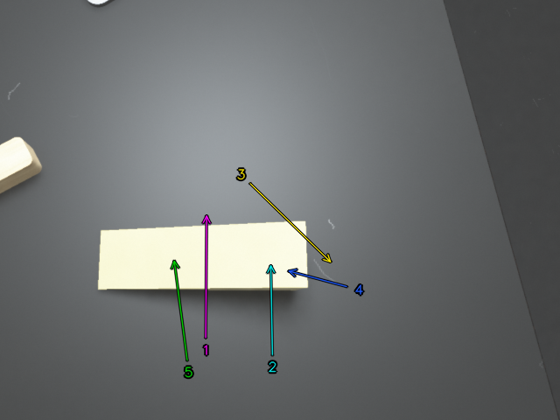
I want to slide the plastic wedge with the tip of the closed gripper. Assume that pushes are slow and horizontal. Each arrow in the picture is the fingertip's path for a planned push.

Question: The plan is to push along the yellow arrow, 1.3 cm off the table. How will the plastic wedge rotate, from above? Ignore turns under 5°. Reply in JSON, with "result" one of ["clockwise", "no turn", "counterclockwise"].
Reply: {"result": "clockwise"}
